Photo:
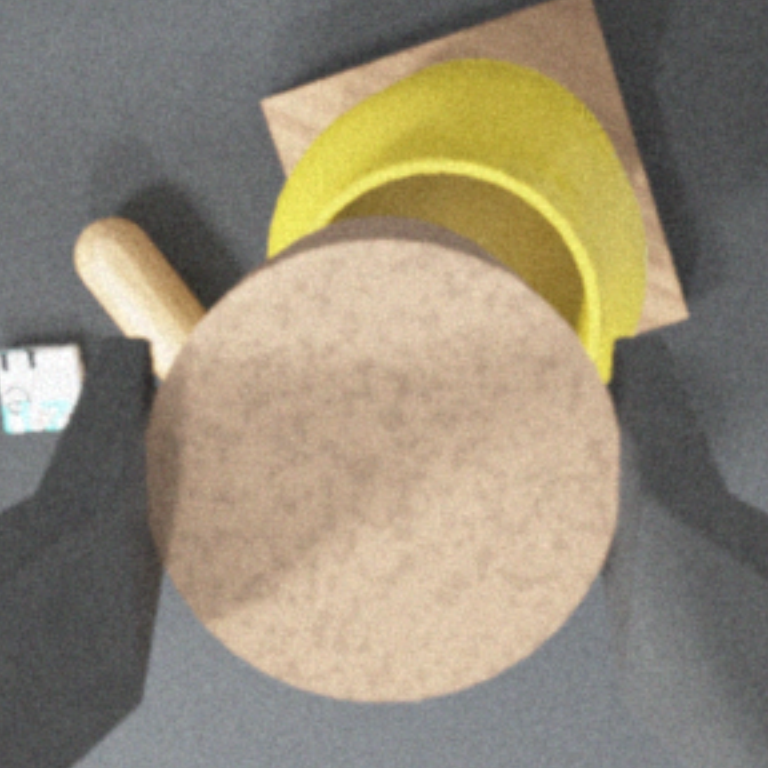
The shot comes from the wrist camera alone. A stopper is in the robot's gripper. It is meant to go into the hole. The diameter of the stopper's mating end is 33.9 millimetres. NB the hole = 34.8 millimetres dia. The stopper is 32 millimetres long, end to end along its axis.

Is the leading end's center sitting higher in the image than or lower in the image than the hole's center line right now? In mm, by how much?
2 mm higher

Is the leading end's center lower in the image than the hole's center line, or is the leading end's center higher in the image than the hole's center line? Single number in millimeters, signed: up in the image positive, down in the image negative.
2

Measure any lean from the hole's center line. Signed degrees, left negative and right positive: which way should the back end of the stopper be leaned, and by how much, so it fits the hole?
-4.9°

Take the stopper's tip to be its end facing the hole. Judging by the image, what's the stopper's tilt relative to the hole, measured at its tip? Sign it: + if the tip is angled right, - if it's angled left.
-4.9°

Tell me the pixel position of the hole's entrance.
[438, 323]

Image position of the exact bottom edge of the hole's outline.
[437, 469]

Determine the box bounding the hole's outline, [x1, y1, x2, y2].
[289, 171, 589, 468]

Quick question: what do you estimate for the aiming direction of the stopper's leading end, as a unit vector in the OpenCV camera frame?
[0.00, -0.26, 0.96]

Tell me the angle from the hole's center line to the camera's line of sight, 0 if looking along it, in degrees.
10.2

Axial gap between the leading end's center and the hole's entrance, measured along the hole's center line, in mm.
Unclear when looking along the axis: roughly 33 to 55 mm. A look from the side would help.

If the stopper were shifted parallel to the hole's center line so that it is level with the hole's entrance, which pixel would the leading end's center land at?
[415, 308]
